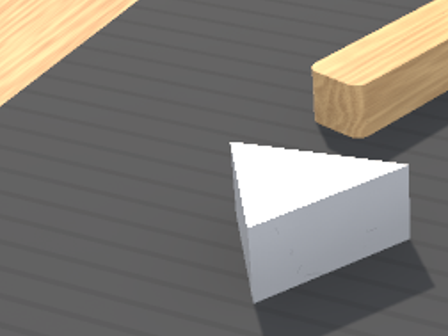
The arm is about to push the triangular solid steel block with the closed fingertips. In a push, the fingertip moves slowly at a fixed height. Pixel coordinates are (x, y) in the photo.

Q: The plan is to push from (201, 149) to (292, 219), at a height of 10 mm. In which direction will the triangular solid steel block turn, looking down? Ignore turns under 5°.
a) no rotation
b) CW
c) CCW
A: c
